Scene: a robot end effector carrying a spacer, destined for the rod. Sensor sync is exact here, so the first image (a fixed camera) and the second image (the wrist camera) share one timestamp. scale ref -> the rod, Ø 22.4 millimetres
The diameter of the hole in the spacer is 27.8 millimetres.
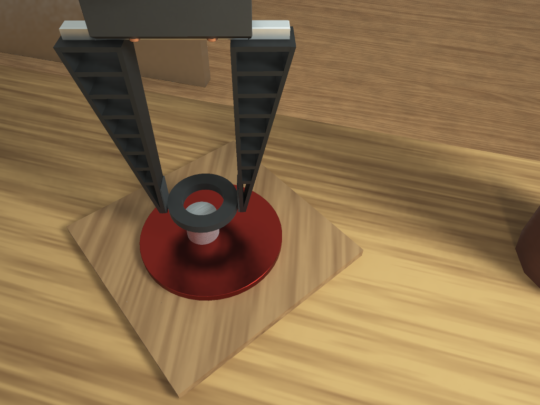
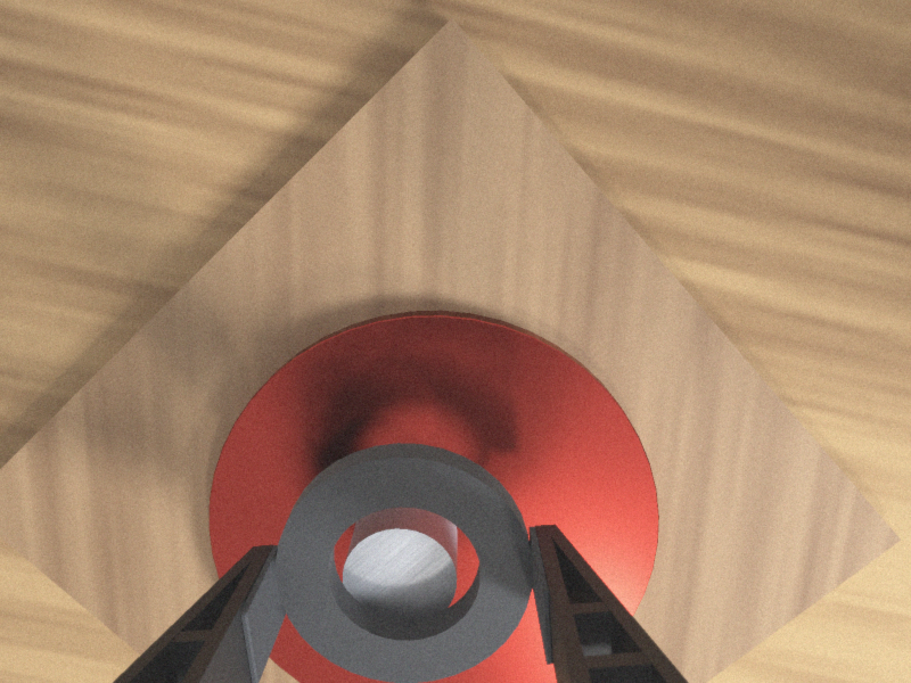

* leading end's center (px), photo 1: (203, 205)
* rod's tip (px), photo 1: (200, 214)
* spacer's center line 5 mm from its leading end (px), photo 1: (203, 200)
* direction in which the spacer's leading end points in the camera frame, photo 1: [-0.01, 0.64, 0.77]
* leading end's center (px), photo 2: (406, 556)
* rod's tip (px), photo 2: (399, 580)
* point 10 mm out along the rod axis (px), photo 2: (395, 611)
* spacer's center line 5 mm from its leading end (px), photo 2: (405, 571)
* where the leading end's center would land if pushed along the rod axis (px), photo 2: (407, 550)
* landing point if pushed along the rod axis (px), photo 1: (204, 206)
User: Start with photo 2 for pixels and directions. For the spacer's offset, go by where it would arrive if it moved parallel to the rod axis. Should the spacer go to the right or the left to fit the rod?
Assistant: It should go to the left.
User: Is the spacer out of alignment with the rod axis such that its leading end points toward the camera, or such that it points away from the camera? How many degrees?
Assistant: toward, 2°
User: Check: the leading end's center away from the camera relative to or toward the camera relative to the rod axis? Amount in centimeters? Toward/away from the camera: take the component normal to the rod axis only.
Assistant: toward, 0.68 cm
